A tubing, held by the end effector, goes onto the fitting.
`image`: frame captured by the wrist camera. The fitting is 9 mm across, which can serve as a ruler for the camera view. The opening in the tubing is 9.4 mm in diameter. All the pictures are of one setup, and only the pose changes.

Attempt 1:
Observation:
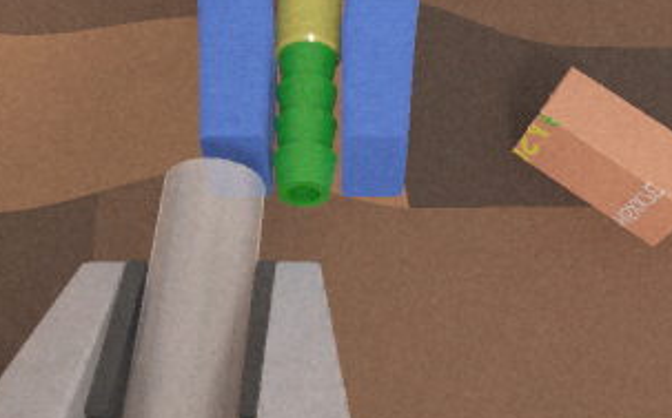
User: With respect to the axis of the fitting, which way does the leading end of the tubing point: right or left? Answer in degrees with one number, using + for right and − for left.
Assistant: +2

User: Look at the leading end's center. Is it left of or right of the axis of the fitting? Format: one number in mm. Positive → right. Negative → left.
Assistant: -11.8

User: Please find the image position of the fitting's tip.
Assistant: x=303, y=194

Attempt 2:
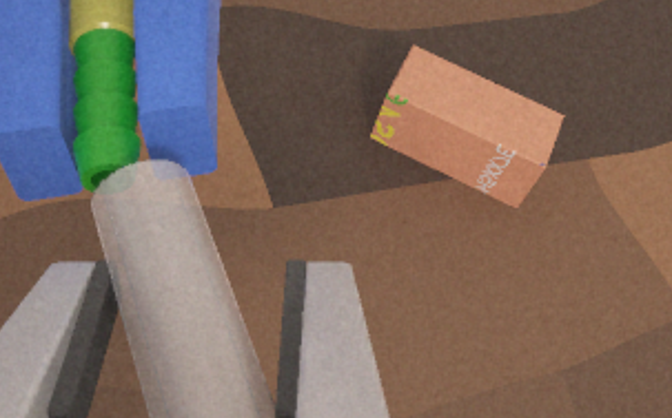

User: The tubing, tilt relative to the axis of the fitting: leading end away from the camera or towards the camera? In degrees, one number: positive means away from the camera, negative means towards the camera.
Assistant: +4

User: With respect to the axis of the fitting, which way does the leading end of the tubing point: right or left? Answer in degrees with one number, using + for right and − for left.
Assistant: -12

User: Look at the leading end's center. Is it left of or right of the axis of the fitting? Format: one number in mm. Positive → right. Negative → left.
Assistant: +4.2

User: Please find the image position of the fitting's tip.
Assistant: x=108, y=179

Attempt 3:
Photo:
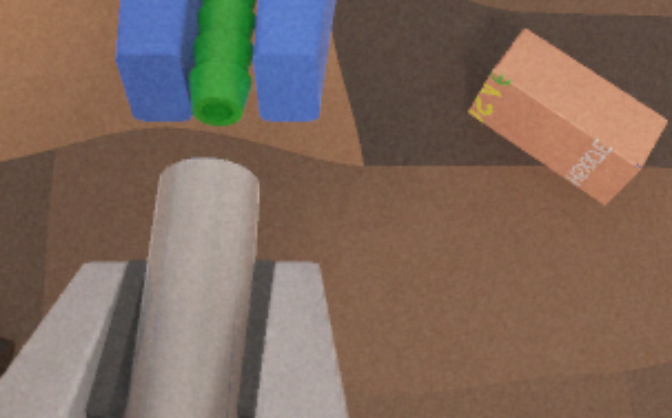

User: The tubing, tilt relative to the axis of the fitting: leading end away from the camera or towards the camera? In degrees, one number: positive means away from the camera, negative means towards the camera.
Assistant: 0

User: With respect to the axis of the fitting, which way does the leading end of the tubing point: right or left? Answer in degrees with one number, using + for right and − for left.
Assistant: 0

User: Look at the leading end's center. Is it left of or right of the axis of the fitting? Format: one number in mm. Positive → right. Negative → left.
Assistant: 0.0

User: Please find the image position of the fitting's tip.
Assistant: x=217, y=112

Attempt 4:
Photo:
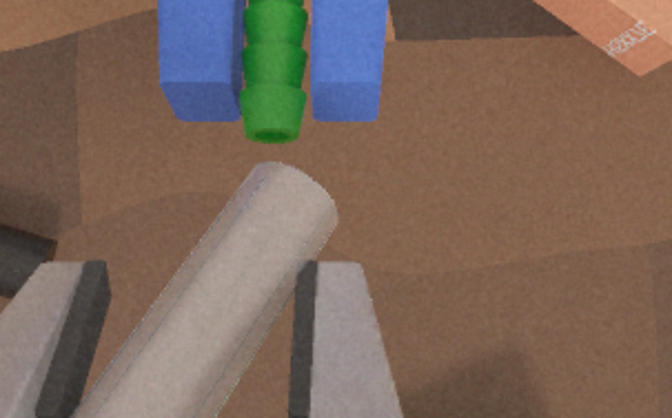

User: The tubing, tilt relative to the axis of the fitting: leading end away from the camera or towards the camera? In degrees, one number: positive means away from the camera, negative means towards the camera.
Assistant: +19

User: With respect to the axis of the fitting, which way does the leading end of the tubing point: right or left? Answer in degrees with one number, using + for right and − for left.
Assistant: +29

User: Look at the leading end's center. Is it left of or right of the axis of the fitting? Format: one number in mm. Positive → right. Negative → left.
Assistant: +3.2

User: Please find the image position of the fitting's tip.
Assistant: x=271, y=136

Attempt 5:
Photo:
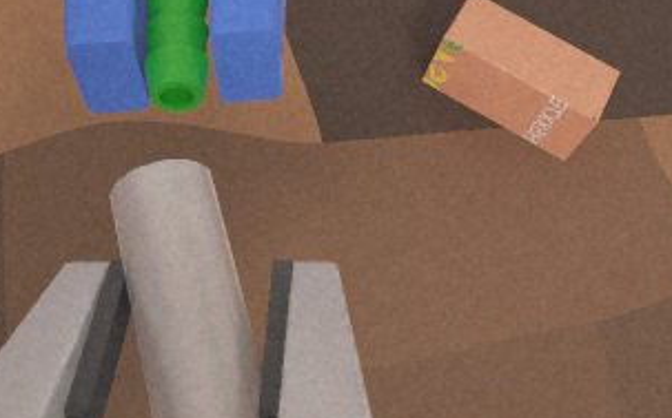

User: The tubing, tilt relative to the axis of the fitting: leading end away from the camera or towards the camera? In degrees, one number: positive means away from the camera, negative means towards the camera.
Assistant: -1

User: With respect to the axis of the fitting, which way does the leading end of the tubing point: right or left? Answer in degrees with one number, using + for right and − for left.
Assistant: -12

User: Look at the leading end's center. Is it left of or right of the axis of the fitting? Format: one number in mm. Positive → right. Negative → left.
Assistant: -1.9

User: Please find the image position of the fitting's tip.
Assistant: x=176, y=97

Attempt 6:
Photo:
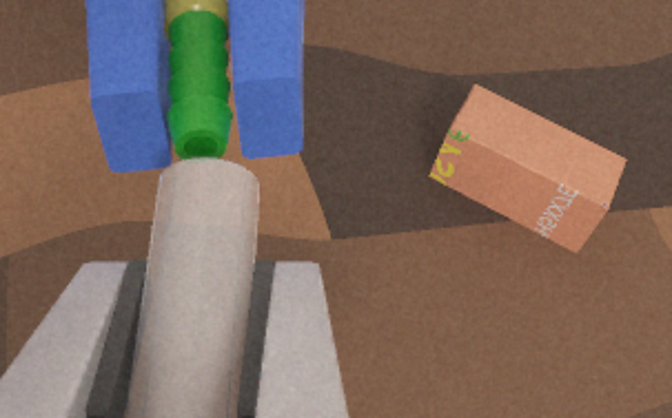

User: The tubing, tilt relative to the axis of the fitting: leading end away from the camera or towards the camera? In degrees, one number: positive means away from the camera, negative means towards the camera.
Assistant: -8

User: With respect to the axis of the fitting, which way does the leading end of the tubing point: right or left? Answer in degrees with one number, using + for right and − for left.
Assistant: +7

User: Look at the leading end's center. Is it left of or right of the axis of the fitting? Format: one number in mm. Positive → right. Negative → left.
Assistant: +1.0

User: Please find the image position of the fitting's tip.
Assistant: x=200, y=147

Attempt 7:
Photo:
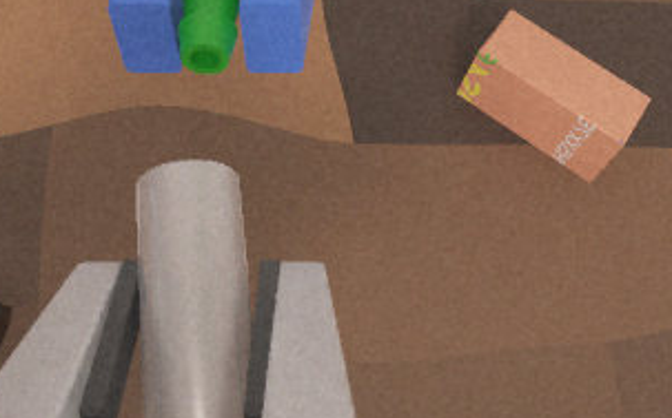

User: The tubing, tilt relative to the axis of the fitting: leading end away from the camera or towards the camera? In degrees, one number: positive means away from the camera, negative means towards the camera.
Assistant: -6

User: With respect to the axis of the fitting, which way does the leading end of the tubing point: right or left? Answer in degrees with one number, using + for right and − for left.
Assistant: -10

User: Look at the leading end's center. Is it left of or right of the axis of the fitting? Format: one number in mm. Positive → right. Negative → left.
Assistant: -0.3

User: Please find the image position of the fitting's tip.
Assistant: x=204, y=59

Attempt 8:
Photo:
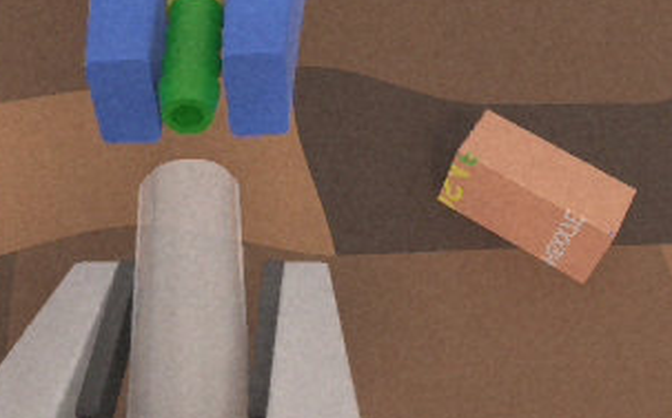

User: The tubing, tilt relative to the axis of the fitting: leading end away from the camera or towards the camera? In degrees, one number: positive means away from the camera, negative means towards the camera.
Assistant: +1

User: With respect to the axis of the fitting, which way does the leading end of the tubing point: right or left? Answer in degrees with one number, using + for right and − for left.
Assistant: -3

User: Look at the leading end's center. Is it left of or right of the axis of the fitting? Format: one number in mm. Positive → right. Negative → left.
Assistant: +1.1

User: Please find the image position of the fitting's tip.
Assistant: x=187, y=116
